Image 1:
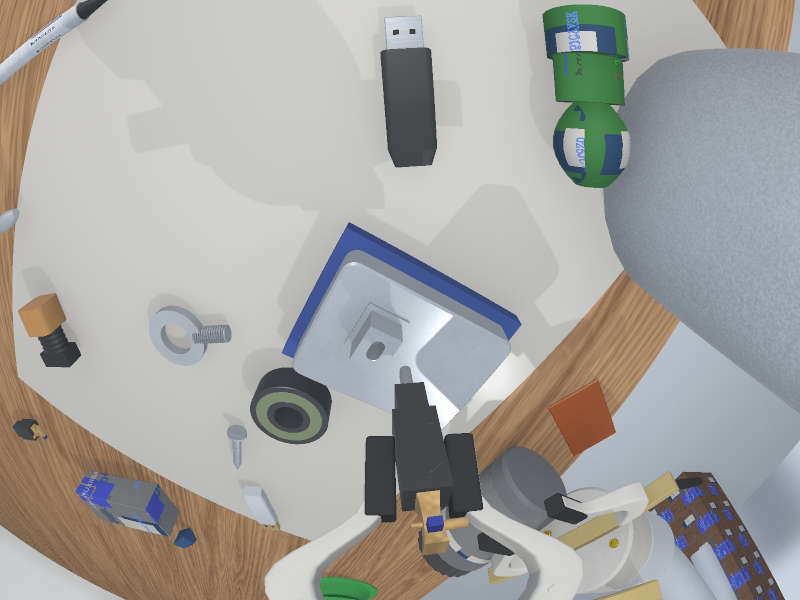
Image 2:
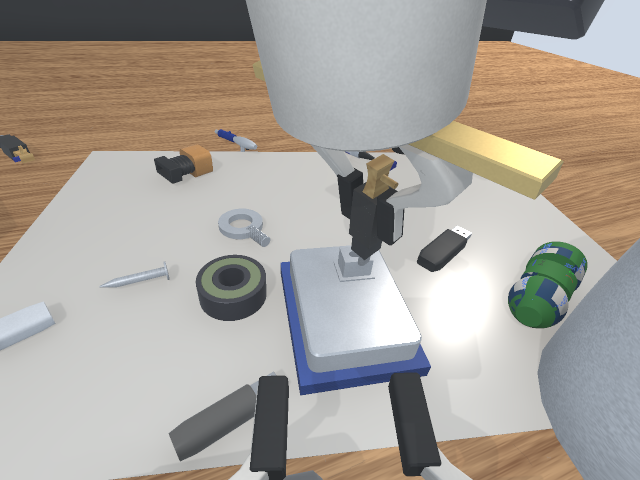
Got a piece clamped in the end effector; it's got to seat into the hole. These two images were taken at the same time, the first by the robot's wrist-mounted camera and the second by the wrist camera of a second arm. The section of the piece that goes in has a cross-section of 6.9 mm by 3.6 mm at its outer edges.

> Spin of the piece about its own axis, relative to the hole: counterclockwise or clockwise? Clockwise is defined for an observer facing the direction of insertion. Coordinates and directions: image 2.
counterclockwise
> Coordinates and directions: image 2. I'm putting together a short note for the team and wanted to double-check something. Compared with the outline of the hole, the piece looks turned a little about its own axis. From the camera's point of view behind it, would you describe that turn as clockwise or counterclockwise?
Counterclockwise
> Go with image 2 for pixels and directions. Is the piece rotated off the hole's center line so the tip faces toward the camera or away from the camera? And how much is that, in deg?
10° away
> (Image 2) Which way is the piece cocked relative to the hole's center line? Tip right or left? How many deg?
1° right
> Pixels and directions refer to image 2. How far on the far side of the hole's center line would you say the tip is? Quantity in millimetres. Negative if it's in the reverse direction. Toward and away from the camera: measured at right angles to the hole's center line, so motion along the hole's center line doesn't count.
-10.2
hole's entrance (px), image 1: (375, 351)
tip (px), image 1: (404, 372)
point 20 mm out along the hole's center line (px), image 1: (373, 391)
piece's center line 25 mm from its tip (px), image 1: (415, 435)
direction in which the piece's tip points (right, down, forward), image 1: [-0.11, -0.57, 0.81]
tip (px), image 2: (363, 261)
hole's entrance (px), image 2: (356, 253)
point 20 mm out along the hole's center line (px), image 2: (361, 222)
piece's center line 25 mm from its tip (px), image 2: (369, 225)
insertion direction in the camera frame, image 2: [-0.07, 0.78, 0.62]
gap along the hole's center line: 4.4 mm
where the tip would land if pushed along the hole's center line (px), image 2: (362, 268)
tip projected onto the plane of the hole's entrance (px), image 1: (404, 364)
